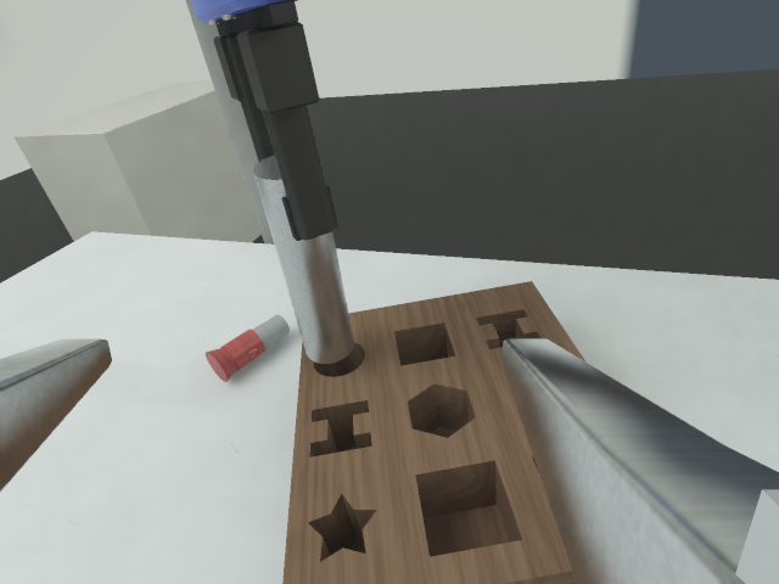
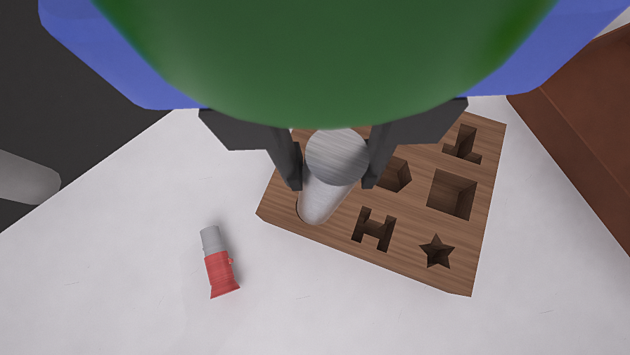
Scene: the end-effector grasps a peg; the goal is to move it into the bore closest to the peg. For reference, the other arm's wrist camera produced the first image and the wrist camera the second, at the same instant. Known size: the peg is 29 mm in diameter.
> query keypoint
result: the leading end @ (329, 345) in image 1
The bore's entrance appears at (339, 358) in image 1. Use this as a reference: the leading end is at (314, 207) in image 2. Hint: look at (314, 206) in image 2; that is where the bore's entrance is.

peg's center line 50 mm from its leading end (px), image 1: (313, 278)
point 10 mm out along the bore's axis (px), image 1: (335, 345)
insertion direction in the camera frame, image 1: [0.13, 0.82, 0.55]
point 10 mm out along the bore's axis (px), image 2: (313, 203)
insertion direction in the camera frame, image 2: [0.01, 0.30, 0.95]
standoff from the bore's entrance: 12 mm
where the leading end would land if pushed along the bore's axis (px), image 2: (314, 210)
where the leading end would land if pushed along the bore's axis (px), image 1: (334, 361)
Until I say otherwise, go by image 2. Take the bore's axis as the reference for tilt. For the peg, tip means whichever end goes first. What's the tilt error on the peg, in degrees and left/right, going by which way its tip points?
6° left
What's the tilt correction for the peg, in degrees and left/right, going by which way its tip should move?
6° right
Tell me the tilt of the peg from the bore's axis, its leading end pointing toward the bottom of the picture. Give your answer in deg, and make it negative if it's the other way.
0
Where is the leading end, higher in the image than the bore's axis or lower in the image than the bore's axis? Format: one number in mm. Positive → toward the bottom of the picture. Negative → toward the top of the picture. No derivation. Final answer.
3
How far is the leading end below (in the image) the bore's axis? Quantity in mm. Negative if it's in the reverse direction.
3
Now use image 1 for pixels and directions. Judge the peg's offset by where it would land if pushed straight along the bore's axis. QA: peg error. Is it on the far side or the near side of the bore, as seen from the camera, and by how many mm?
Near side, 1 mm
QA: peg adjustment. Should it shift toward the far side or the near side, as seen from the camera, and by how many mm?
Far side, 1 mm
